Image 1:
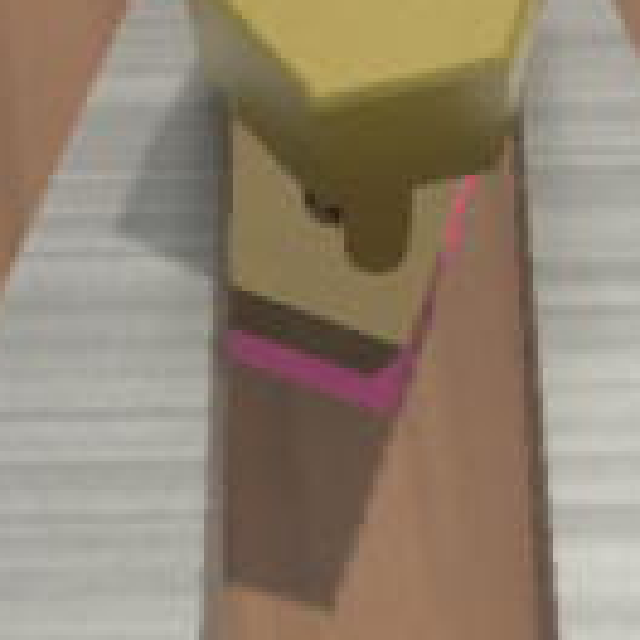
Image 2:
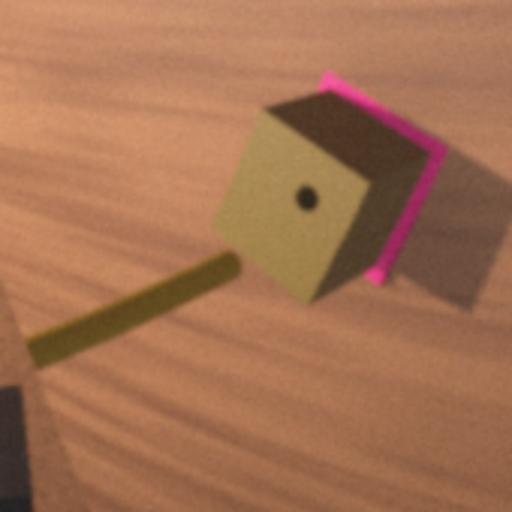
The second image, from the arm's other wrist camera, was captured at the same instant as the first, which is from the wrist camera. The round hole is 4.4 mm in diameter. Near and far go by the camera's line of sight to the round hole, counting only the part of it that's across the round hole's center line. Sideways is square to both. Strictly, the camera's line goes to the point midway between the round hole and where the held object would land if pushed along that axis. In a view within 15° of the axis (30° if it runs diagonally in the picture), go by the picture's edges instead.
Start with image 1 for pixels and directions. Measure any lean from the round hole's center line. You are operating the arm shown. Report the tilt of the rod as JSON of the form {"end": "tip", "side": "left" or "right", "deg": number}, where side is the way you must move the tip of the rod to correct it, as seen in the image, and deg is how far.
{"end": "tip", "side": "left", "deg": 7}

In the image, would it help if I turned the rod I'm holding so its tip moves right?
No

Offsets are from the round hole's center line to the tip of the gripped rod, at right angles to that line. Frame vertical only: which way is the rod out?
Toward the bottom

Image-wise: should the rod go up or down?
Up

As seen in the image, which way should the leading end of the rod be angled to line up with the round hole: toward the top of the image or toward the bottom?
top
